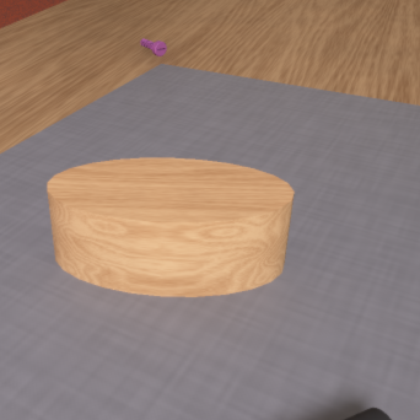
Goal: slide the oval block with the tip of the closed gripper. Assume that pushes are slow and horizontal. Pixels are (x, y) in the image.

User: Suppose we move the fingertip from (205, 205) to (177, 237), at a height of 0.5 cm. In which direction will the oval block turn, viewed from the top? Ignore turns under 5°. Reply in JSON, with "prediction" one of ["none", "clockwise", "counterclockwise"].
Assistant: {"prediction": "none"}
